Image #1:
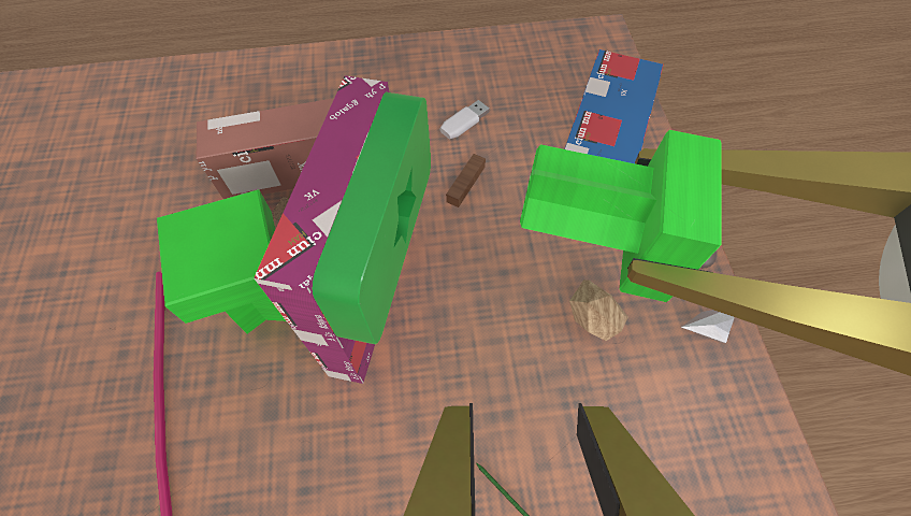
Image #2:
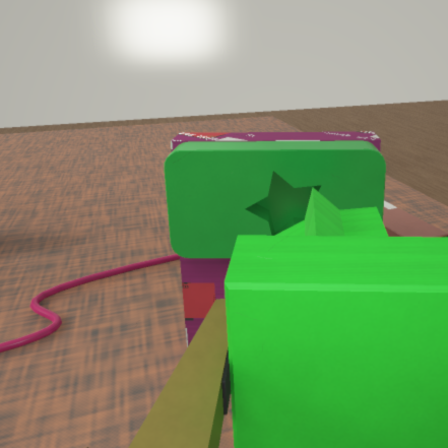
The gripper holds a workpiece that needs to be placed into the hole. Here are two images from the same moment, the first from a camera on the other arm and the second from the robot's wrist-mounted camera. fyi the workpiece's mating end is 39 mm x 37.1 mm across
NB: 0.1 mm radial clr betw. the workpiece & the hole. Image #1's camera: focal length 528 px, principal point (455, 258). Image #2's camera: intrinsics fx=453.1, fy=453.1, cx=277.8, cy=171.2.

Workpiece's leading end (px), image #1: (527, 189)
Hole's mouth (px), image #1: (405, 210)
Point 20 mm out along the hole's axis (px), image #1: (447, 218)
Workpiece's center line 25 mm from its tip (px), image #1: (582, 201)
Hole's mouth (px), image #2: (286, 208)
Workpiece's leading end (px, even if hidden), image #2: (328, 235)
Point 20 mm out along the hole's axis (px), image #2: (286, 225)
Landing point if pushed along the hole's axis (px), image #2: (319, 188)
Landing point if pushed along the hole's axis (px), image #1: (412, 170)

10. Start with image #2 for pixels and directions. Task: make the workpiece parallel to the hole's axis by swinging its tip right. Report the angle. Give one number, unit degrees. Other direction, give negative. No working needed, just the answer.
-2

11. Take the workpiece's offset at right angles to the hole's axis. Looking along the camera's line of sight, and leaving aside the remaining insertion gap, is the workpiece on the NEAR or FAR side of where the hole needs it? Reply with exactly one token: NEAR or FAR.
NEAR

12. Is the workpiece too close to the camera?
Yes.

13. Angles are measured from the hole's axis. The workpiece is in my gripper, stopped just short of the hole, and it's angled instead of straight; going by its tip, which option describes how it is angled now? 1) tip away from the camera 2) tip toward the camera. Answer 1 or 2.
2
